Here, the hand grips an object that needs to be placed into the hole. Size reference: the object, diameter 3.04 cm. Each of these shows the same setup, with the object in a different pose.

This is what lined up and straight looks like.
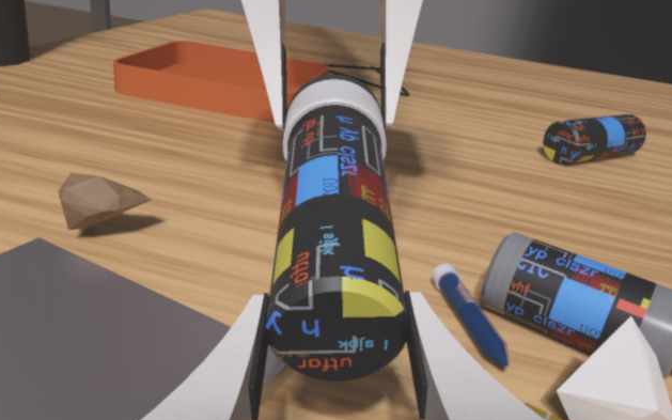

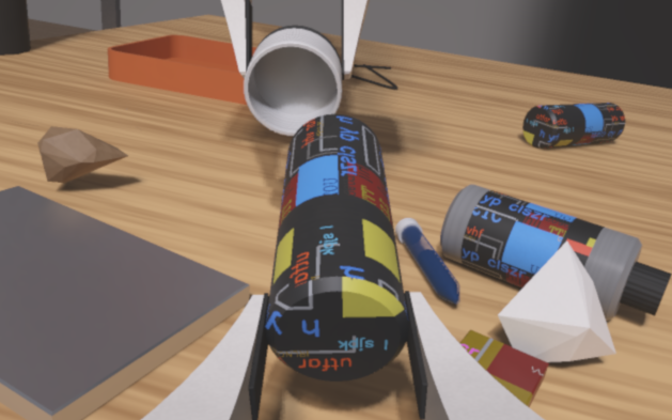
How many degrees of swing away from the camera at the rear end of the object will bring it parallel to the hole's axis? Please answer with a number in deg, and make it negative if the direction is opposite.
-1.9
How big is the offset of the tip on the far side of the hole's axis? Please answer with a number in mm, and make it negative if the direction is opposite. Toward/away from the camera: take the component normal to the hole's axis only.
+11
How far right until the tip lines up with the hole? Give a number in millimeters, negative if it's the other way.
-16
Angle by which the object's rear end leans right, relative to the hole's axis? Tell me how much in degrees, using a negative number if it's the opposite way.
+1.2
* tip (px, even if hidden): (334, 154)
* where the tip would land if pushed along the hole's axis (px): (335, 124)

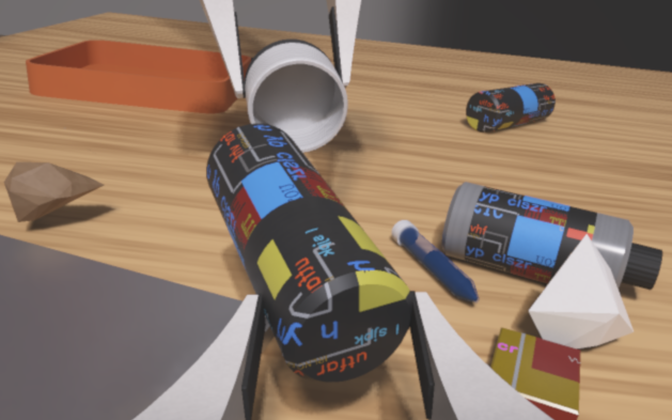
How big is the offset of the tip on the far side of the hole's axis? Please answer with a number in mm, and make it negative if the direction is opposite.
+7
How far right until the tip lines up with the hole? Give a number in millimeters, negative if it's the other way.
+19
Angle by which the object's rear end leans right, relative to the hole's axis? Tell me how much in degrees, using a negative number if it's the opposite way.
+11.1
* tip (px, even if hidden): (252, 165)
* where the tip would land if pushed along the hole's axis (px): (249, 139)

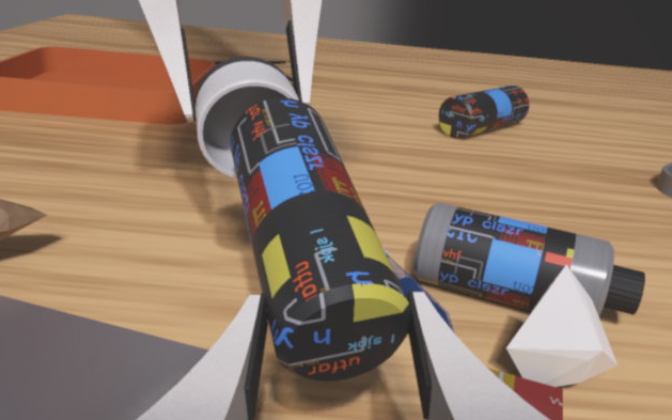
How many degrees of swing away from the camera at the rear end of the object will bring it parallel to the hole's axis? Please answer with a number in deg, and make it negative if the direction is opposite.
-6.0
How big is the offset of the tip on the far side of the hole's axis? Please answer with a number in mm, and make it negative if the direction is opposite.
+3
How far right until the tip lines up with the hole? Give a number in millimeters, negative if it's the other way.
-7
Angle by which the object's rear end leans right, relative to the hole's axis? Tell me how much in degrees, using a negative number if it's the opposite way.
+0.3
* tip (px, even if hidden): (278, 138)
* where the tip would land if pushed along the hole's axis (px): (277, 136)

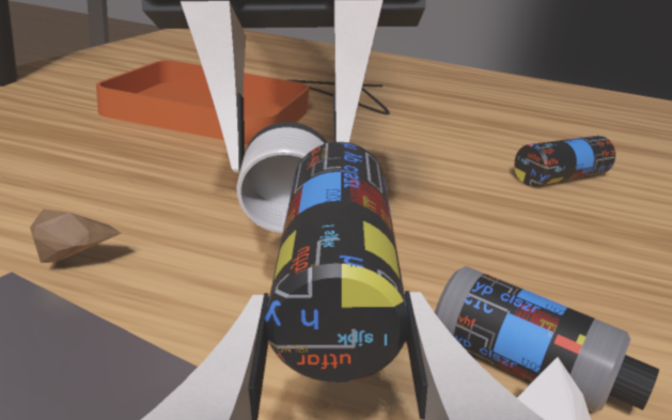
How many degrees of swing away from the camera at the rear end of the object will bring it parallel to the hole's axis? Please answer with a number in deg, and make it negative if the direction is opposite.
+8.4
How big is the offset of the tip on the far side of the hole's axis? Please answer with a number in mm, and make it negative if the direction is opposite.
-9
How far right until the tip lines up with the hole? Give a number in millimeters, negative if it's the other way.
-18
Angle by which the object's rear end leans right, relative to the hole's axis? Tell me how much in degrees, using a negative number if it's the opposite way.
-1.7
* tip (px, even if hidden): (339, 183)
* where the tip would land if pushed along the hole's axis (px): (339, 173)

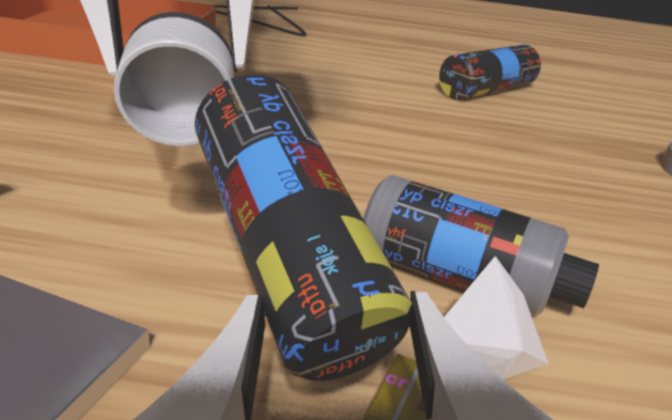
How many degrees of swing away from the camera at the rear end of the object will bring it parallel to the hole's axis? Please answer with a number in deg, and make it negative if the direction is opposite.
-7.3
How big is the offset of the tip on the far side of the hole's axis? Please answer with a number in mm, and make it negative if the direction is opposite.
+1
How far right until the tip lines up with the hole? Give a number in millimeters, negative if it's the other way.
-20
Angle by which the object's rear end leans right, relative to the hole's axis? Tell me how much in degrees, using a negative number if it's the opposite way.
+15.7
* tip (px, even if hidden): (244, 114)
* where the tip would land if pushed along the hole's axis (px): (243, 105)

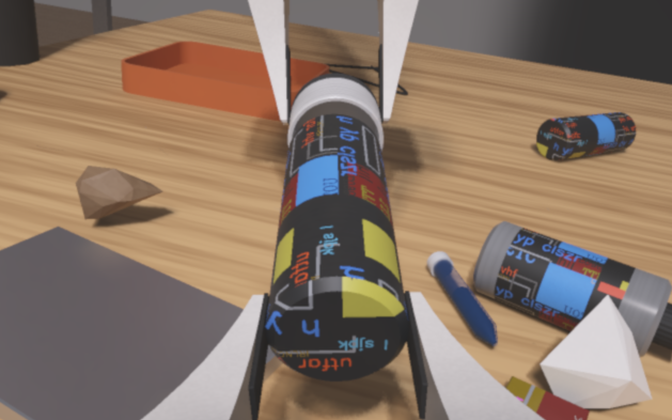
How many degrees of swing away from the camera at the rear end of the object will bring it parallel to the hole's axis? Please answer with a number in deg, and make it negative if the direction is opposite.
0.0
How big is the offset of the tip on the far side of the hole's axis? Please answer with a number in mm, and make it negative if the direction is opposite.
-5
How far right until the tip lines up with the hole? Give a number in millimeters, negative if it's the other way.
0
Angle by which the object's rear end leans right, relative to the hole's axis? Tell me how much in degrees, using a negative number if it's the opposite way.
0.0
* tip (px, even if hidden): (334, 154)
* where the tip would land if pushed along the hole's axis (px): (334, 129)

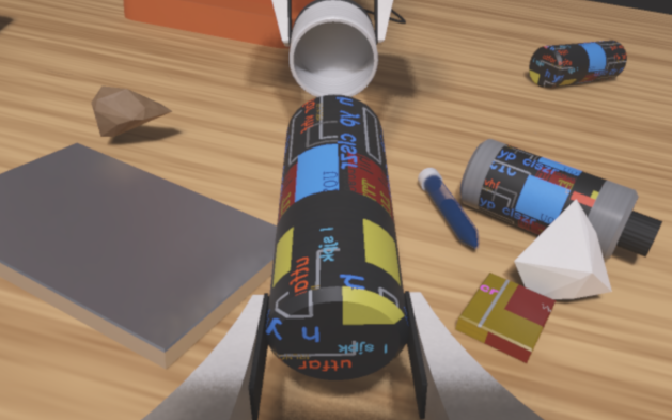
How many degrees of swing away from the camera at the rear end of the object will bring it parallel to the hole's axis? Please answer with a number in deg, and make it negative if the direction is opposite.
0.0
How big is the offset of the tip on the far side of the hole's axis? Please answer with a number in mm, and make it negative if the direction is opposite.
0
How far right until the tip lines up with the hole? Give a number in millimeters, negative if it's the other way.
0
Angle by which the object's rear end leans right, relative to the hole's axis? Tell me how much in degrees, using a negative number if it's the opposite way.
-0.1
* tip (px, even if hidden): (334, 134)
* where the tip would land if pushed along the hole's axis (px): (333, 61)
